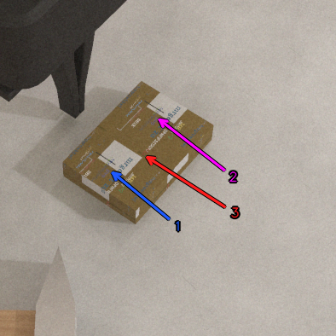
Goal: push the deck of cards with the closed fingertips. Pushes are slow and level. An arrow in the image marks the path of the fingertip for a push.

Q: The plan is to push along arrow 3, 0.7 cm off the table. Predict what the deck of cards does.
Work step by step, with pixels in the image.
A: The push goes from [224, 206] to [147, 157].
In the image, it goes mostly left.
The center of mass is at [138, 150].
The push's line passes through the center of mass.
Pushing left, through the center of mass, slides it with almost no turn.
Answer: It slides along with almost no turn.
